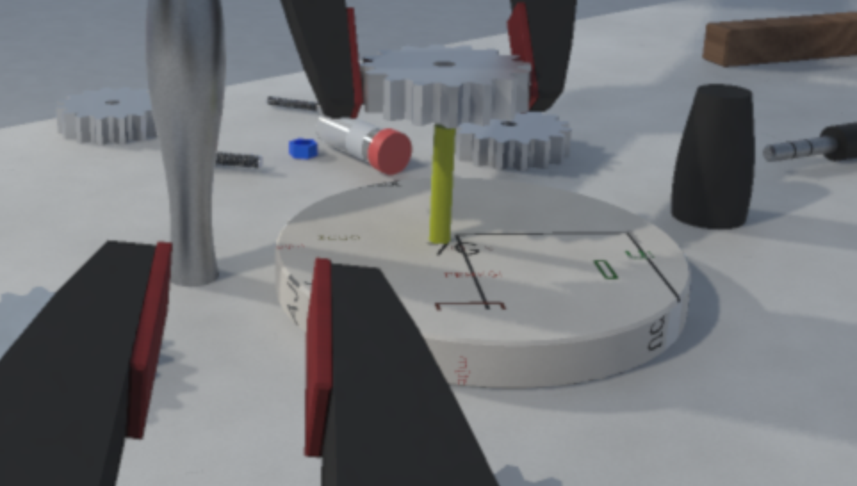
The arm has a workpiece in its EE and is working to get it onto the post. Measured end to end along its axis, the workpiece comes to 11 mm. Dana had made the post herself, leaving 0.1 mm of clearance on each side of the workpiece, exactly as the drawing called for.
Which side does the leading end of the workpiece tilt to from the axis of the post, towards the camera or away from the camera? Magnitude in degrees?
0 deg
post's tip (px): (444, 125)
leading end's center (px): (442, 102)
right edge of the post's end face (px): (456, 125)
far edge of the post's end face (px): (445, 122)
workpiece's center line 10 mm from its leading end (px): (444, 66)
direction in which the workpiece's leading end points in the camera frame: [0.02, 0.94, 0.33]
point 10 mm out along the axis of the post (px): (446, 89)
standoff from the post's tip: 6.6 mm
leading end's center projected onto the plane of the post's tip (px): (441, 126)
